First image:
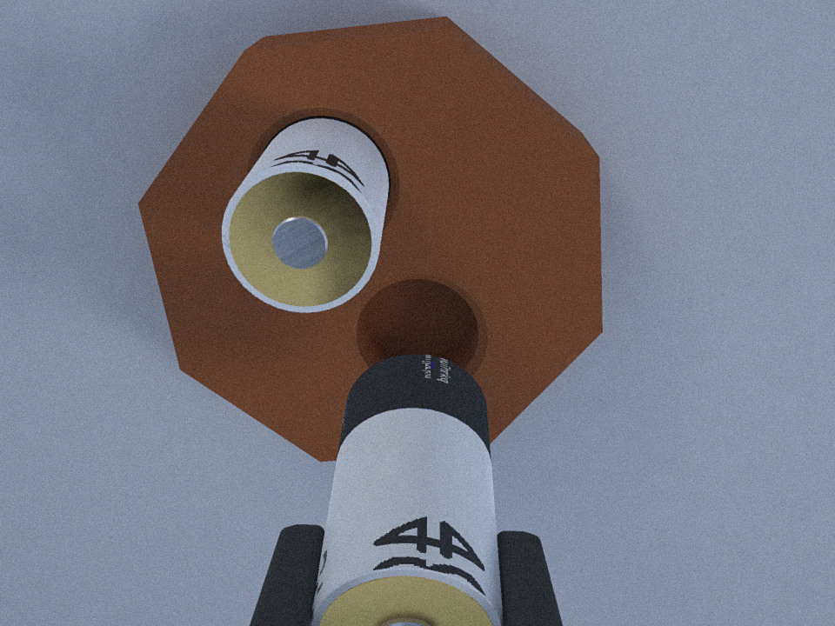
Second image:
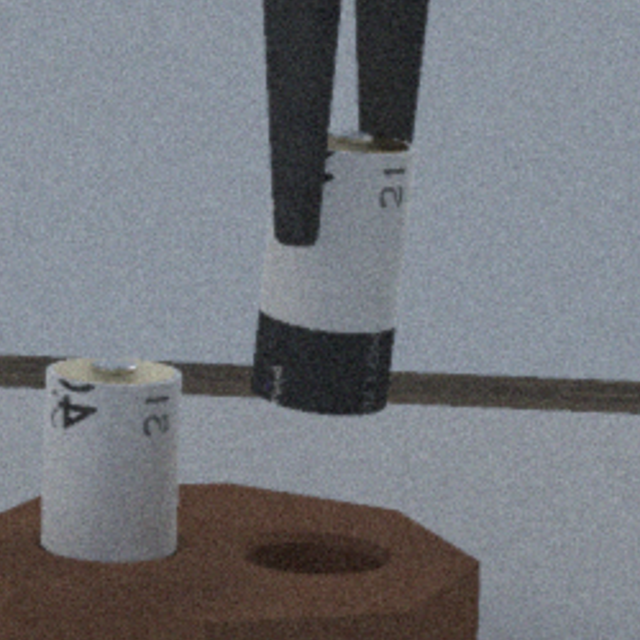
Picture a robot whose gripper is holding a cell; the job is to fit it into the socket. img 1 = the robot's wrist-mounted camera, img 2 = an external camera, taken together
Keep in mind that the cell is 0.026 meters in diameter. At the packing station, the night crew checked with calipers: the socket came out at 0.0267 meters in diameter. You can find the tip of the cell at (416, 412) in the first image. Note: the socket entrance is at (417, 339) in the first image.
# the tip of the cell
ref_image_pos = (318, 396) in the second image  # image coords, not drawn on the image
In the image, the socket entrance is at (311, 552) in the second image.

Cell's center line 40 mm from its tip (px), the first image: (409, 581)
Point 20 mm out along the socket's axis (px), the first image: (415, 385)
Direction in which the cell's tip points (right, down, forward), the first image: [0.03, -0.50, 0.86]
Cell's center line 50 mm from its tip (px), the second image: (347, 139)
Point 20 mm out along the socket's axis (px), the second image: (315, 448)
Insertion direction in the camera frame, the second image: [-0.03, 1.00, 0.04]
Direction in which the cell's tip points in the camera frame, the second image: [-0.10, 0.99, 0.11]
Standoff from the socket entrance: 29.9 mm
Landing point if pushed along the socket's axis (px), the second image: (312, 551)
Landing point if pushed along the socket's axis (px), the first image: (418, 339)
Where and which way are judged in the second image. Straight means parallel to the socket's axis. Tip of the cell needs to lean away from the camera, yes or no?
No
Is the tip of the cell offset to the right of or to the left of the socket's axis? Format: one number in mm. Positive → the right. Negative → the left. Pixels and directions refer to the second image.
0.1
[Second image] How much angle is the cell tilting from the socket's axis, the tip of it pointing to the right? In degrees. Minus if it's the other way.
-4
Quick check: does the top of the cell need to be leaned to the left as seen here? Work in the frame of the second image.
Yes.
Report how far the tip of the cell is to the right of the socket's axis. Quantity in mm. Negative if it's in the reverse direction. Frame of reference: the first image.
0.3
